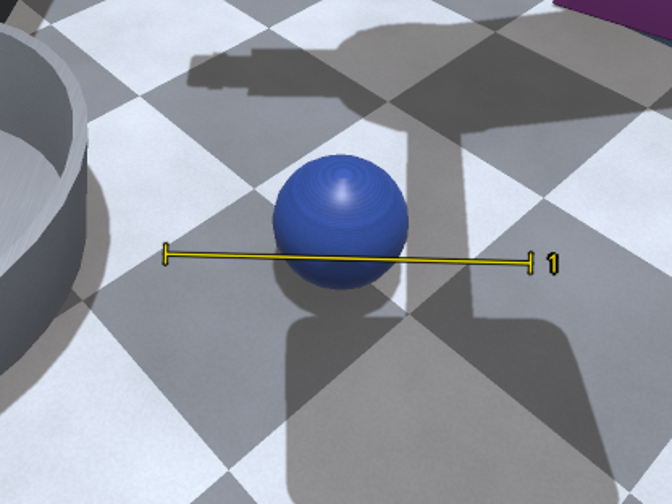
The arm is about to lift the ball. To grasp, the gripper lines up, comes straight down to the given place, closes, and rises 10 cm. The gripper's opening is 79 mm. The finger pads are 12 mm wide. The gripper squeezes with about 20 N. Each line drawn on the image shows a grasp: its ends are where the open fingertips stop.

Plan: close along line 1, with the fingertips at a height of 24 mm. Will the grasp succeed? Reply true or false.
false
